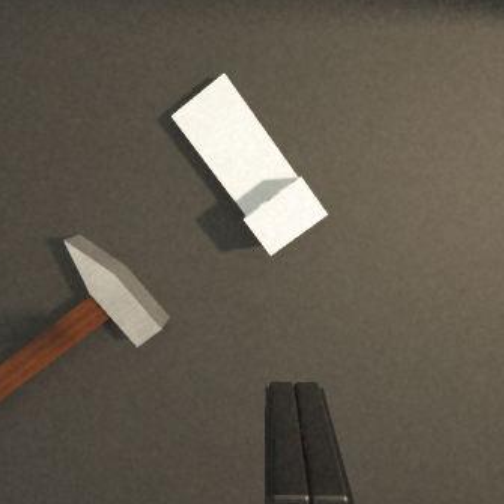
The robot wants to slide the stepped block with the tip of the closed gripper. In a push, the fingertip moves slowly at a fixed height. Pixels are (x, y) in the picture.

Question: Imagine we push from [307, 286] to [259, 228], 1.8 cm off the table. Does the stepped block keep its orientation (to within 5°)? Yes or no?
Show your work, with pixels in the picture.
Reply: In the picture, it goes mostly up.
The center of mass is at [259, 180].
The push's line passes left of the center of mass.
Pushing up, left of the center of mass, turns it clockwise.
Answer: No
